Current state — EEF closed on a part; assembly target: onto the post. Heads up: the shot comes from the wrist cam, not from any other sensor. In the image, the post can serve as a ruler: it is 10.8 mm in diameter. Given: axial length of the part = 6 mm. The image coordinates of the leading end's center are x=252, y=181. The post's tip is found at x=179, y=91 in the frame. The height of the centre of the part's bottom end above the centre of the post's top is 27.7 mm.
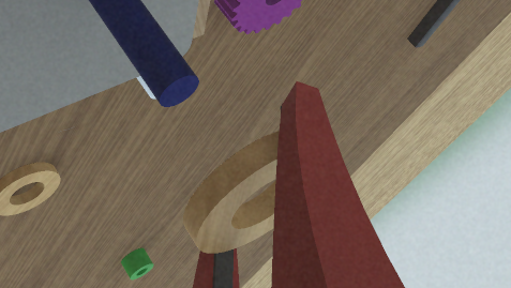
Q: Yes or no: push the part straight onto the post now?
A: No. Tilt the part's tail end 4° away from the viewer, pivoting on its leading end. Then guide it straight on.
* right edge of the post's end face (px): x=198, y=78
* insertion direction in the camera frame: [-0.55, -0.73, 0.39]
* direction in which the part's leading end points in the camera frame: [-0.54, -0.70, 0.46]
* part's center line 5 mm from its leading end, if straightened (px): x=265, y=199
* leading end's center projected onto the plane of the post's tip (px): x=186, y=89
